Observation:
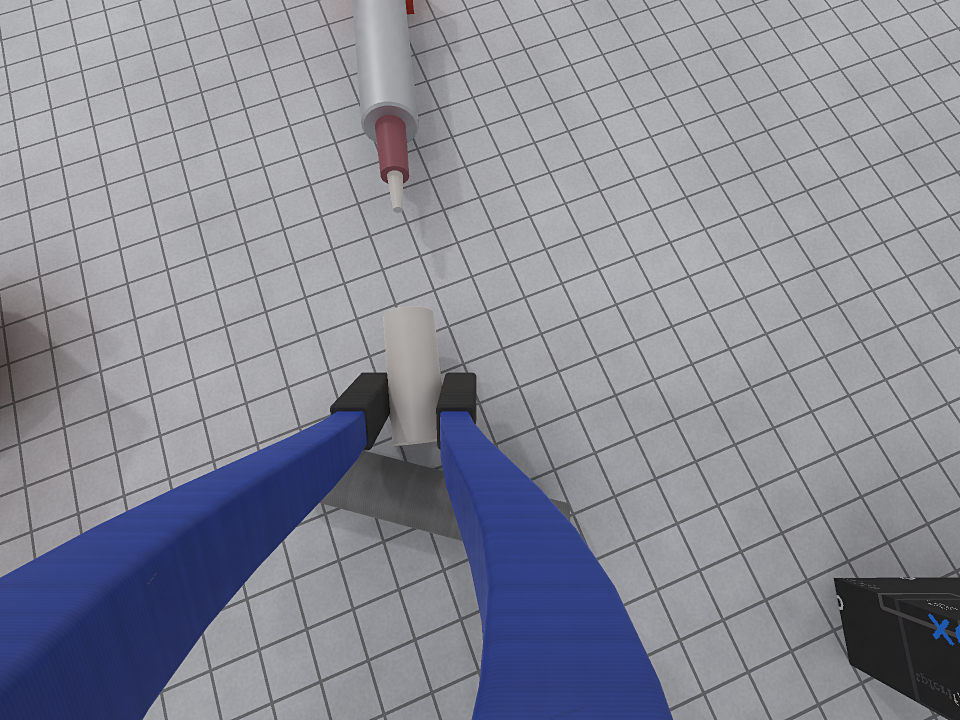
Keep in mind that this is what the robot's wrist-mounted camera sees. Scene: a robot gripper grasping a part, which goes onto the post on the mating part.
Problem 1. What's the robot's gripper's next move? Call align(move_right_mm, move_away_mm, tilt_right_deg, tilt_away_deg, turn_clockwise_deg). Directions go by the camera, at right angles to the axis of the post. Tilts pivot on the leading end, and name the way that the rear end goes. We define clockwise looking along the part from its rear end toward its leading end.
align(-0.3, -0.1, 0, 0, 0)

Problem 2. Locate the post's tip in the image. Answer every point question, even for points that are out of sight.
[398, 209]

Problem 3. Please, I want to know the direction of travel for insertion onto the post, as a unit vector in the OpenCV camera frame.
[-0.13, -0.97, 0.23]

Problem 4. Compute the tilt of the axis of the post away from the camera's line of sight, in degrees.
55.9

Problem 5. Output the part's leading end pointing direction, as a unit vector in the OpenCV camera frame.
[-0.12, -0.97, 0.23]

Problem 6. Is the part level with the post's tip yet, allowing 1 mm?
No

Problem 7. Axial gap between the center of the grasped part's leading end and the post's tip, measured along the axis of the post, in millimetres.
28.1 mm

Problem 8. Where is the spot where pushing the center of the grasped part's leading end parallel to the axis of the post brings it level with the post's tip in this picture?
[399, 210]
